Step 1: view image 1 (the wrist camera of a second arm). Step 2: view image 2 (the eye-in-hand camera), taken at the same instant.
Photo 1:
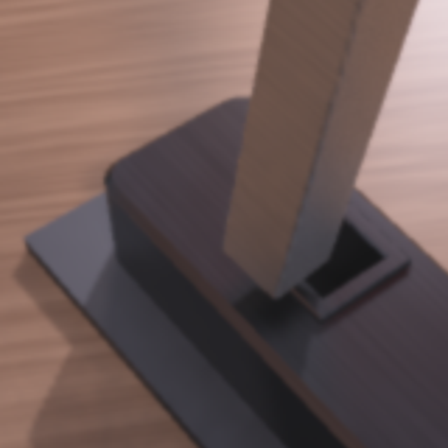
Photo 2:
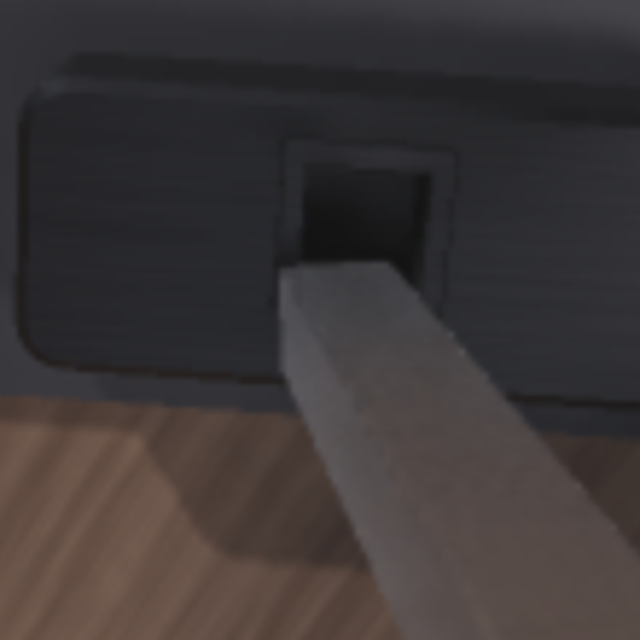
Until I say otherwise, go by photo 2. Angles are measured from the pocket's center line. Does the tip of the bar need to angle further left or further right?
Further right
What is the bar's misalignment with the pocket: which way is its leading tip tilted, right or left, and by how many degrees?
Left, 8 degrees
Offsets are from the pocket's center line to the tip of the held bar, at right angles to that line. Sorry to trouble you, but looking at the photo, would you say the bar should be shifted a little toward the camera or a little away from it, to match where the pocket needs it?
toward
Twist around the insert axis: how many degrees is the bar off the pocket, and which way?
6°, counterclockwise
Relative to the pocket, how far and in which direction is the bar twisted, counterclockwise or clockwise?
It's twisted 6° counterclockwise.
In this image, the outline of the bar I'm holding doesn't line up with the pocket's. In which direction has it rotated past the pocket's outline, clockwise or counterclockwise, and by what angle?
Counterclockwise, 6°.
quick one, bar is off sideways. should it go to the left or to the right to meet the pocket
to the right
